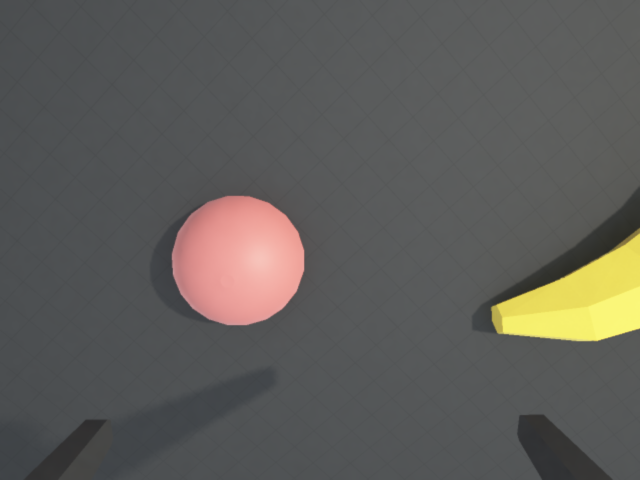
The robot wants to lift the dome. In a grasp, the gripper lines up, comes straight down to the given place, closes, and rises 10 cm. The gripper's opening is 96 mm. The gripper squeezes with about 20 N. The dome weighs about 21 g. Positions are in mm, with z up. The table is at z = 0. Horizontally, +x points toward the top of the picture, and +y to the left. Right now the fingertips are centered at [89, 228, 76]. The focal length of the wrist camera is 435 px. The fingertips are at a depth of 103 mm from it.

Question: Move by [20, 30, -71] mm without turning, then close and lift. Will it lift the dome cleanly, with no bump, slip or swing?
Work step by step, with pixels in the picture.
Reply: Open fingertips: [110, 259] and [362, 257]
Their height above the table: 5 mm
Way in: clear.
The fingers overlap it by 20 mm from their tips.
Width at the pads: 48 mm
Once gripped, the pads press on it about 15° from head-on.
Weight: about 21 g
Center of mass: [235, 267], 2 mm horizontally from the middle of where it's gripped
The pads can hold that.
Answer: Yes.
